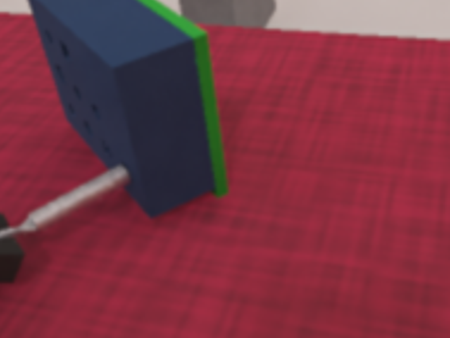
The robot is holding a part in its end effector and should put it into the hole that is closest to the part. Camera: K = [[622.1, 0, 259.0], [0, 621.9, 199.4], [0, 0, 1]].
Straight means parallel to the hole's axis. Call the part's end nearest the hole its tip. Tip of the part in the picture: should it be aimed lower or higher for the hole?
lower
